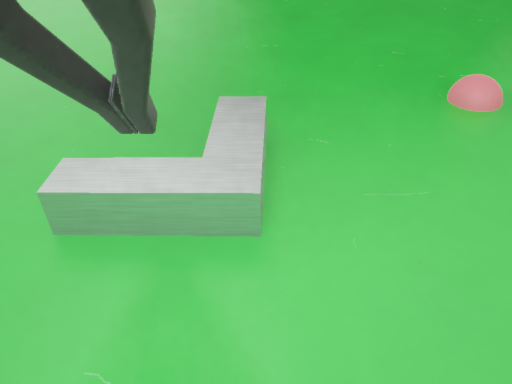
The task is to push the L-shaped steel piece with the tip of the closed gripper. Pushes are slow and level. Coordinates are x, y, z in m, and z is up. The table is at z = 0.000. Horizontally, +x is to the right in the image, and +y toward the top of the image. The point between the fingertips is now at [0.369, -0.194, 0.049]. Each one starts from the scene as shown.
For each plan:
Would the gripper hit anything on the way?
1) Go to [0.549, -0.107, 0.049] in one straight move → No
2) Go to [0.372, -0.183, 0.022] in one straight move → Yes
